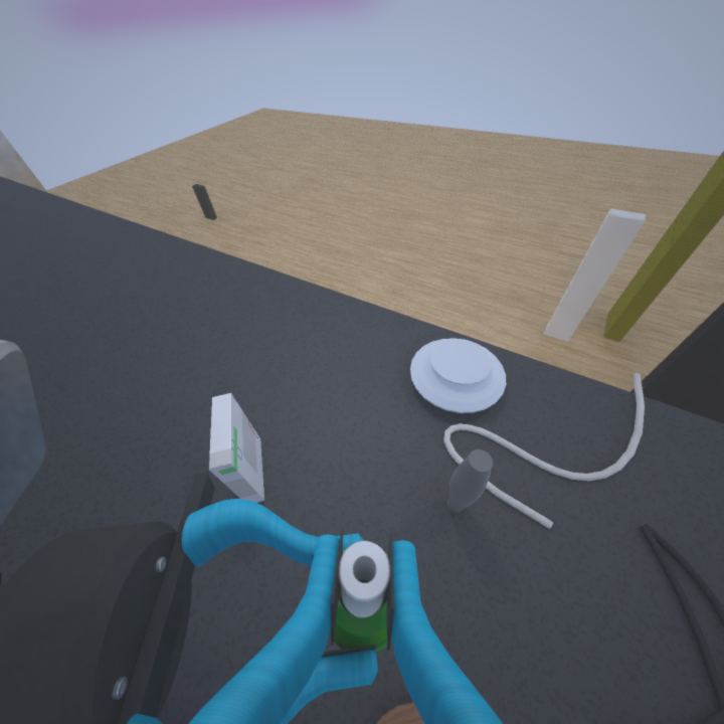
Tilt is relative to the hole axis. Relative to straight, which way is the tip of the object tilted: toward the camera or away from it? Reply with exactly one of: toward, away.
away

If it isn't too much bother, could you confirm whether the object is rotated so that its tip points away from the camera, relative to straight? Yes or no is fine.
Yes

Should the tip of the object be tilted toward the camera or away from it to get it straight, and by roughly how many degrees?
Toward the camera, 6.1°

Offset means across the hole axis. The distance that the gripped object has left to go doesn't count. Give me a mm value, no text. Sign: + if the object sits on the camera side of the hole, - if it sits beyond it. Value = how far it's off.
2

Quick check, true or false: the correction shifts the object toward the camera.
False
